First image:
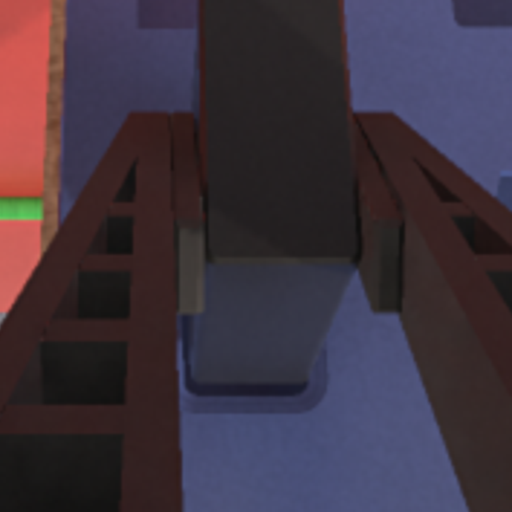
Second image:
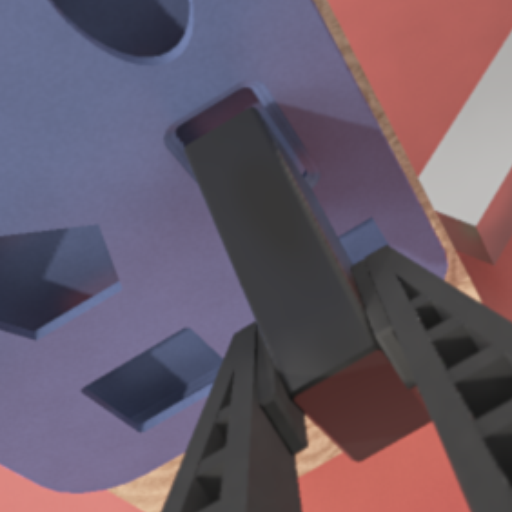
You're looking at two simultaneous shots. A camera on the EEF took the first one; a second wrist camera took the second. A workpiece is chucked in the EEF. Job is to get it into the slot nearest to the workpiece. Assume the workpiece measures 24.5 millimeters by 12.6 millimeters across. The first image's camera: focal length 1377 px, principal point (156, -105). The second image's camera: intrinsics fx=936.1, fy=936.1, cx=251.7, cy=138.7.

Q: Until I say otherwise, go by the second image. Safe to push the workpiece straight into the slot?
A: Yes. It's lined up and straight, so guide it straight in.
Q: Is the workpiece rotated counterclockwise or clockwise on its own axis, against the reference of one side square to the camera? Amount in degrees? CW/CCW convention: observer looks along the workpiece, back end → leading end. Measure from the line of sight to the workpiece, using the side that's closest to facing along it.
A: 7° counterclockwise
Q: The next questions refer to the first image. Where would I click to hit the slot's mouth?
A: (242, 274)
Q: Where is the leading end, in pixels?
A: (246, 268)
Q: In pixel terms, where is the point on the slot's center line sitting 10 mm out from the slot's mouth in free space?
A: (247, 247)
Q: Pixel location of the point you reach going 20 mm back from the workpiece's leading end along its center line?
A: (258, 209)
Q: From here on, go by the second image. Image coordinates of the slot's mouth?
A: (246, 158)
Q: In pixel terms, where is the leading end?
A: (250, 170)
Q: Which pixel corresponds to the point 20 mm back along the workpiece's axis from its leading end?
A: (297, 265)
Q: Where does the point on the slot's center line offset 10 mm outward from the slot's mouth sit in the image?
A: (268, 202)
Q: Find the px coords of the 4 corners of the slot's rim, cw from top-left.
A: (173, 134), (250, 87), (312, 179), (243, 220)
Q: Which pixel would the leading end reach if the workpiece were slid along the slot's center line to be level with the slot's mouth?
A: (245, 159)
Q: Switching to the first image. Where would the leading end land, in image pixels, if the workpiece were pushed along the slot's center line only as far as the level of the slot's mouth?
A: (245, 274)
